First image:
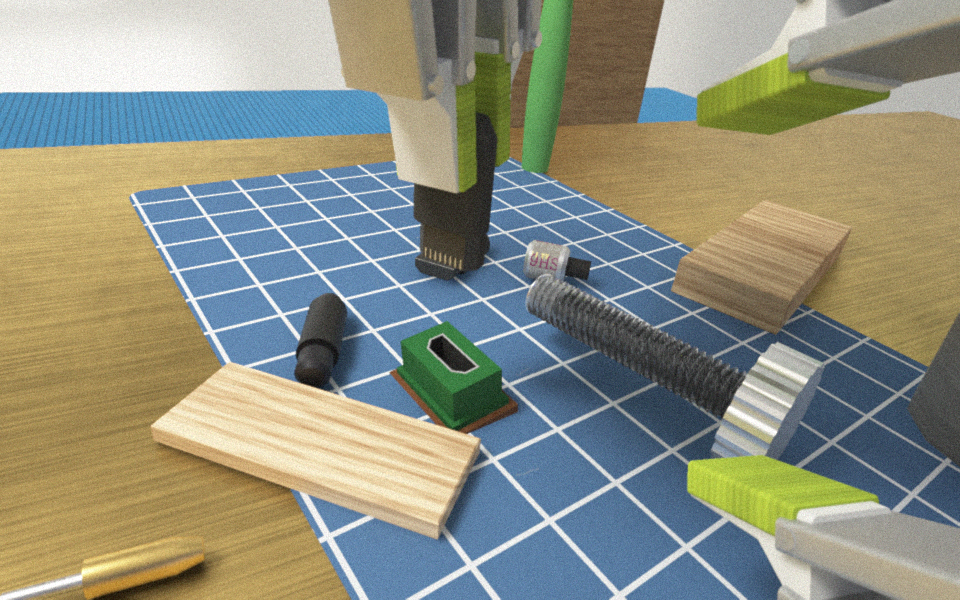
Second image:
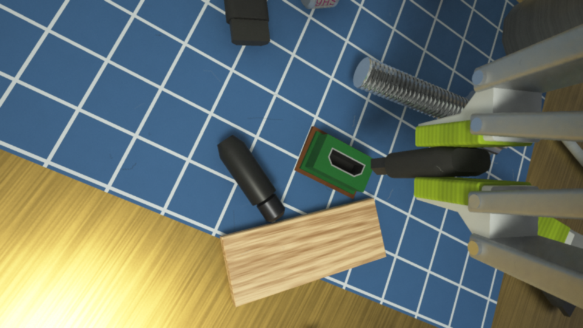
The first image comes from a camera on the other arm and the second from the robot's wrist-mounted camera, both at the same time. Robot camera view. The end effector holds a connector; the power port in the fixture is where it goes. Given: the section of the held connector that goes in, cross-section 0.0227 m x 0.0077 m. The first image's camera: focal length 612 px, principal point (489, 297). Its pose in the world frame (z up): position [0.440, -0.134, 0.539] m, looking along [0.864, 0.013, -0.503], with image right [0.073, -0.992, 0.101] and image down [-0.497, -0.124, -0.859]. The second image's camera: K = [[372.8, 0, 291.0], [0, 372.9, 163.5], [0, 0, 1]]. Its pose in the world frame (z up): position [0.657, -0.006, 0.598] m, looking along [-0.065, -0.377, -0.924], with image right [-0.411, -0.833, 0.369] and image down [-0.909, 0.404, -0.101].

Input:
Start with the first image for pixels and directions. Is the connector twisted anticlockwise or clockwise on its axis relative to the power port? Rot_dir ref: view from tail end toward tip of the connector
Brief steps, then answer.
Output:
Across its tip, its midline runs from (420, 249) to (477, 270)
Matched to the power port, that would run from (430, 245) to (468, 274)
So it's rolled about 24° anticlockwise
So: anticlockwise
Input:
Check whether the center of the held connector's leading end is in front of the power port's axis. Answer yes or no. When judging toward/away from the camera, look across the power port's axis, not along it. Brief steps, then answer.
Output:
The first image: tip at (448, 259), power port at (449, 354)
The second image: tip at (389, 167), power port at (345, 163)
Let g be the gap along the axis, d the offset away from the first image's camera, and s the offset to the right in the first image
s ≈ 1.4 mm
In the first image it looks 31.8 mm out along the axis: 0.77 g + 0.64 d = 31.8
In the second image it looks 21.6 mm out along the axis: 0.45 g - 0.52 d + 0.73 s = 21.6
Solving: g = 43.2 mm, d = -2.2 mm
So: yes
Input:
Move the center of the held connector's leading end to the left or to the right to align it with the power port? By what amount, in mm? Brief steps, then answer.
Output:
Tip at (448, 259), power port at (449, 354)
Gap along the axis ≈ 43.2 mm
Pushed straight in, it lands at (453, 357)
Its miss has a component of 3.7 px to the right
Scale that way ≈ 2.65 px/mm
Offset = 3.7 / 2.65 = 1.4 mm
So: left, 1.4 mm
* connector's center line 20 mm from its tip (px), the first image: (451, 204)
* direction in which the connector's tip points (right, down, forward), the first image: [-0.09, 0.84, 0.54]
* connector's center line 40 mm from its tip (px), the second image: (452, 161)
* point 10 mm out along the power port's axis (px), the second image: (353, 164)
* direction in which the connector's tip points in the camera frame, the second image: [-0.37, 0.06, 0.93]
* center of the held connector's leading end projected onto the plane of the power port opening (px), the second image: (349, 165)
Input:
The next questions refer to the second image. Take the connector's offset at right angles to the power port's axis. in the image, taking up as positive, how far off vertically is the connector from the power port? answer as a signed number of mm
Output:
-0.9 mm
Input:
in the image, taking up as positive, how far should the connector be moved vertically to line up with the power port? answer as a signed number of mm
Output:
+0.9 mm
